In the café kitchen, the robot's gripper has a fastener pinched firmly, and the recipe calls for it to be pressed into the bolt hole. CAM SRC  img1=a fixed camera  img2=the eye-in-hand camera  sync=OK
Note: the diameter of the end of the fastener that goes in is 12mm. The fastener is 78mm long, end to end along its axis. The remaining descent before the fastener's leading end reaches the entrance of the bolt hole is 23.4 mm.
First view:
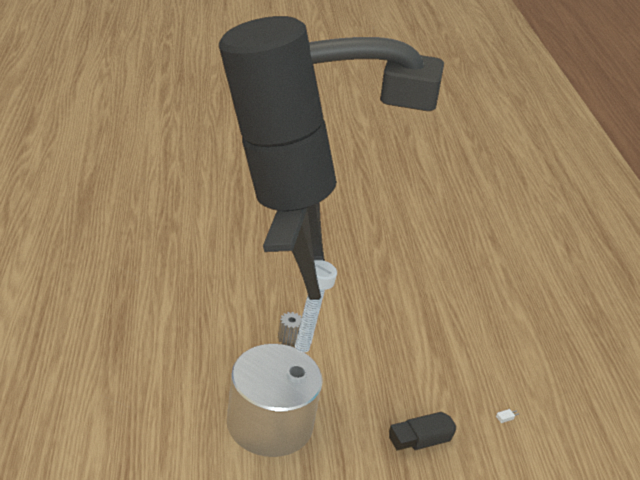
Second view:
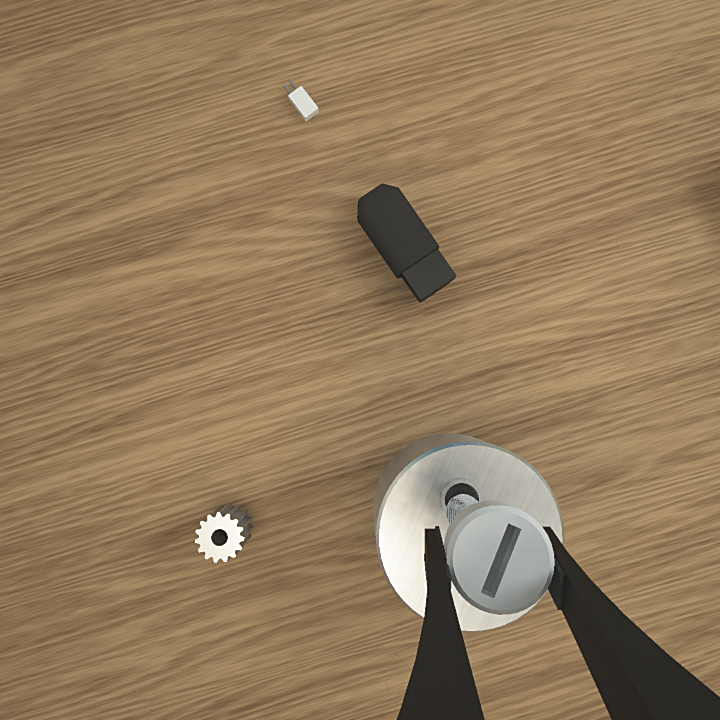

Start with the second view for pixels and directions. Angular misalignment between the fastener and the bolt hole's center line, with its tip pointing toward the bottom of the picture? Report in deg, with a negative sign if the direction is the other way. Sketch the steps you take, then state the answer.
Tip at (463, 511)
50 mm back along its center line: (483, 537)
If it were straight, that would be at (496, 548)
The difference has a component of 10.2 px toward the top of the picture
At about 3.96 px/mm, that's 10.2 / 3.96 = 2.6 mm
Its back end leans asin(2.6 / 50) = 3° that way, so its tip points toward the bottom of the picture
Answer: +3
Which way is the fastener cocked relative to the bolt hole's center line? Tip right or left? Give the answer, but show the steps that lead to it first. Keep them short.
Tip at (463, 511)
50 mm back along its center line: (483, 537)
If it were straight, that would be at (496, 548)
The difference has a component of 12.5 px left
At about 3.9 px/mm, that's 12.5 / 3.9 = 3.2 mm
Its back end leans asin(3.2 / 50) = 4° that way, so its tip points right
Answer: right
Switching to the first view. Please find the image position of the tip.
(302, 347)
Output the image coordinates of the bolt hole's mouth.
(297, 371)
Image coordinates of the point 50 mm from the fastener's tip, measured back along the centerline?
(314, 297)
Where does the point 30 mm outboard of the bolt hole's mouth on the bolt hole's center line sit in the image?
(301, 344)
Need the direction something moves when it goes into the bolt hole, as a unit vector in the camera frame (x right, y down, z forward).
[-0.14, 0.79, 0.59]
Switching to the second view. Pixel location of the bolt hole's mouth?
(461, 500)
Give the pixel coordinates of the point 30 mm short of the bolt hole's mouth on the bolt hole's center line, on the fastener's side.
(477, 515)
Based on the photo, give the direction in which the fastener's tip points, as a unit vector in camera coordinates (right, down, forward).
[0.06, 0.11, 0.99]
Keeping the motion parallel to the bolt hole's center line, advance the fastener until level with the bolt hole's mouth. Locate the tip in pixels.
(452, 499)
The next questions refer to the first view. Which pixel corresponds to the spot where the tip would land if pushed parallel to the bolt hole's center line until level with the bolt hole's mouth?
(298, 368)
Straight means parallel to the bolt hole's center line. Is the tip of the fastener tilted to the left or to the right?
The tip is tilted to the left.
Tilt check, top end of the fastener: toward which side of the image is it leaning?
Right
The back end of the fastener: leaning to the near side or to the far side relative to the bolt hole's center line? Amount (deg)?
far side, 3°
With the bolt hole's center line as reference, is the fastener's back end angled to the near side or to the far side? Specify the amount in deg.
far side, 3°
